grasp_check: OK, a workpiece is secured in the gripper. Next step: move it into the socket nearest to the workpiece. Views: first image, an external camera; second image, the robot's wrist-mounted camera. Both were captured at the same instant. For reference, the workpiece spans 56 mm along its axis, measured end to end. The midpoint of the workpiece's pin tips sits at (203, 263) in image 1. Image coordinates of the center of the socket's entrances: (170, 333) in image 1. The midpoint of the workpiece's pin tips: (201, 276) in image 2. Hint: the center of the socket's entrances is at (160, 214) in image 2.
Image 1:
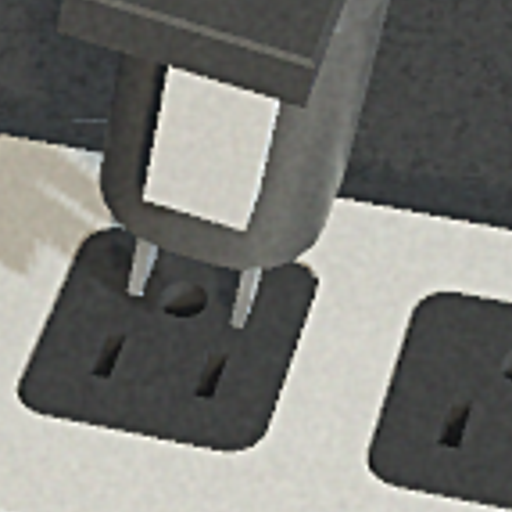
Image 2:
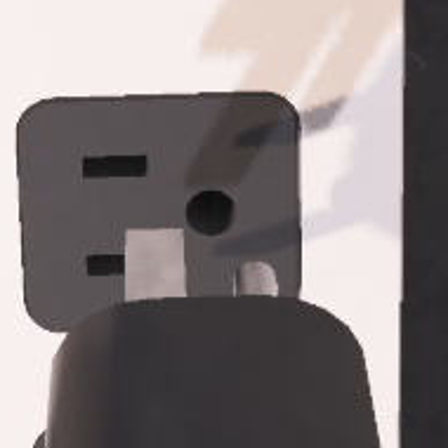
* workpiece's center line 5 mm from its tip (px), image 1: (209, 235)
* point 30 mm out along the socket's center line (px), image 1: (166, 150)
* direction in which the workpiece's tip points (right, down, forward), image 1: [-0.18, 0.71, 0.68]
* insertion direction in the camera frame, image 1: [-0.02, 0.75, 0.66]
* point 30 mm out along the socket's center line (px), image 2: (166, 376)
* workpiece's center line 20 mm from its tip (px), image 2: (209, 416)
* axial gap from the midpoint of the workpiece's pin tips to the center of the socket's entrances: 8.3 mm
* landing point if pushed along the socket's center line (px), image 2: (198, 236)
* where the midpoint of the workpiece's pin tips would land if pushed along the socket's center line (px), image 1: (204, 312)

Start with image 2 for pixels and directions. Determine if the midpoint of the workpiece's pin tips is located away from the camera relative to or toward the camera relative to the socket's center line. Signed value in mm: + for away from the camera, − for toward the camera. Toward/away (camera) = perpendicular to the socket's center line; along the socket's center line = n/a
3.1

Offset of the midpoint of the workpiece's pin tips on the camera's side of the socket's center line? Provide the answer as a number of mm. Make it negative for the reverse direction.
-3.1

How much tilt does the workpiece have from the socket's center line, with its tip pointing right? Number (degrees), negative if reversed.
1

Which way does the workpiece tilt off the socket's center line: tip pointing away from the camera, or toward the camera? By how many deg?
toward, 9°

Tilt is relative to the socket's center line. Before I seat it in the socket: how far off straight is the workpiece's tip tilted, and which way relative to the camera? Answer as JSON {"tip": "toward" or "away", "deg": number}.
{"tip": "toward", "deg": 9}
